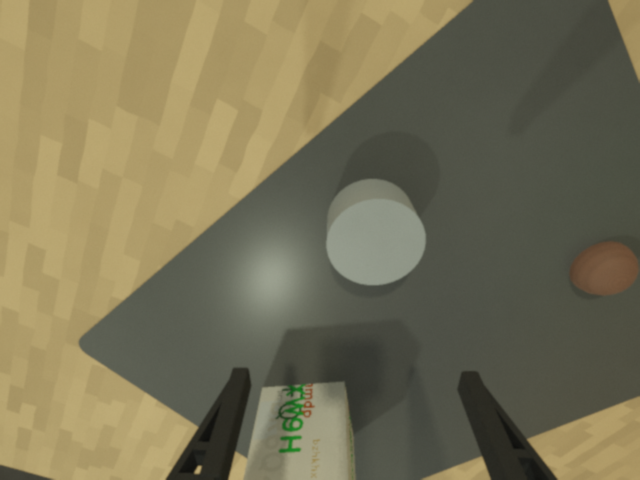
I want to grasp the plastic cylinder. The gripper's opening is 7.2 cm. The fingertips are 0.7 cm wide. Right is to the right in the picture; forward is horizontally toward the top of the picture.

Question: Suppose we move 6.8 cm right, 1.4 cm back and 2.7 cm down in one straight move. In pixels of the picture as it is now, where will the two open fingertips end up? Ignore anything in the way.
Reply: (421, 351) and (591, 353)

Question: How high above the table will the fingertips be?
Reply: 5.5 cm

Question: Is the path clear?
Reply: Yes

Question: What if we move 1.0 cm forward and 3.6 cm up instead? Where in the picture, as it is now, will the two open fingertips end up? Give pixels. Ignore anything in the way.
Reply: (215, 471) and (515, 479)

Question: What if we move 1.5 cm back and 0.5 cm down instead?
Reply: (257, 391) and (446, 395)
